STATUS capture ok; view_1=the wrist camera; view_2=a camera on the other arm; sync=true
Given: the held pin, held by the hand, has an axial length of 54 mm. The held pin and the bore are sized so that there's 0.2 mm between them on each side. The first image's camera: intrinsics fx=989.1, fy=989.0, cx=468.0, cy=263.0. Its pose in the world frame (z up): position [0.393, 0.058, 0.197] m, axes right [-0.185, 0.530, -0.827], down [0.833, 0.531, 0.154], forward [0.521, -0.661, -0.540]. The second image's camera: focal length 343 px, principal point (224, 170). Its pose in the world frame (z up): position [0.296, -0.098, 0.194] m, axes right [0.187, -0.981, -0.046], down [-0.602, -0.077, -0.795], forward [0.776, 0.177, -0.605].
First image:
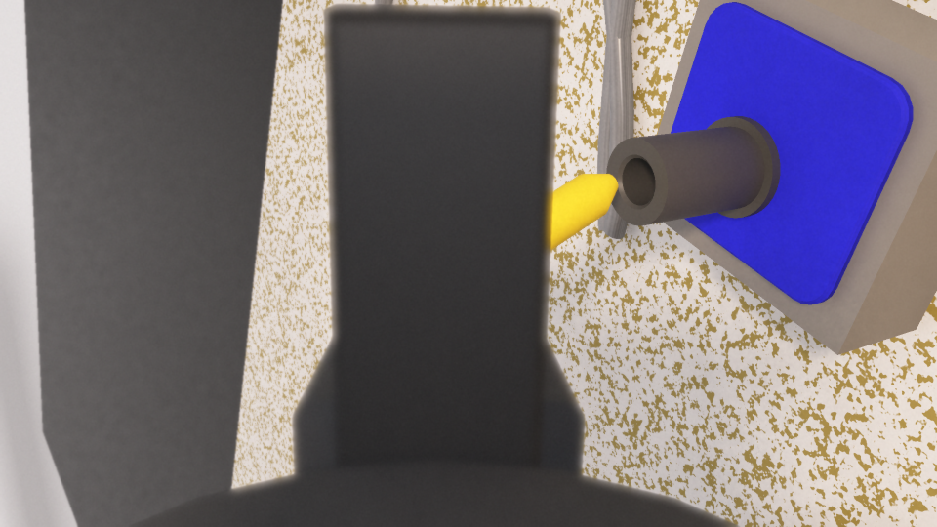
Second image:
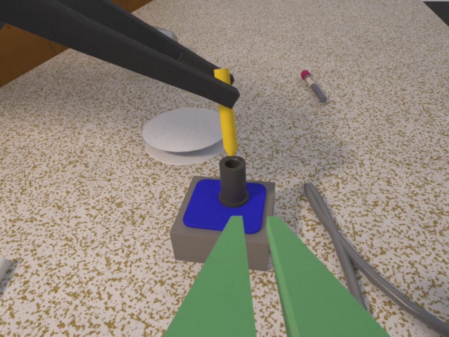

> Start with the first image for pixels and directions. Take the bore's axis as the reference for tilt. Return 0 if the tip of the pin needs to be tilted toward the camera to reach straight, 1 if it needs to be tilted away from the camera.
1

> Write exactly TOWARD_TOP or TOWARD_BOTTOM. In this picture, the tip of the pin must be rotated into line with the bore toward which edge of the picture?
TOWARD_BOTTOM

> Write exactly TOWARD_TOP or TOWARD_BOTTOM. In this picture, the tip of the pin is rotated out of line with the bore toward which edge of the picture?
TOWARD_TOP

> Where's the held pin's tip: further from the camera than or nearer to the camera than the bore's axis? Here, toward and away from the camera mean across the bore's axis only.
Nearer
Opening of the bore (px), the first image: (635, 182)
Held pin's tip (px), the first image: (611, 182)
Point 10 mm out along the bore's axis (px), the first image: (597, 187)
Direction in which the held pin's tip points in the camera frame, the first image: [0.76, -0.49, 0.43]
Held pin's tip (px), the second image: (231, 155)
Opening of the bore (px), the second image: (232, 163)
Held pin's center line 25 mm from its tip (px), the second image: (227, 116)
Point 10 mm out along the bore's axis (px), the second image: (231, 150)
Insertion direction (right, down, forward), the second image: [0.05, 0.79, 0.60]
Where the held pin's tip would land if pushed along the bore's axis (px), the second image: (232, 163)
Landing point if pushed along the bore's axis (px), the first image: (637, 178)
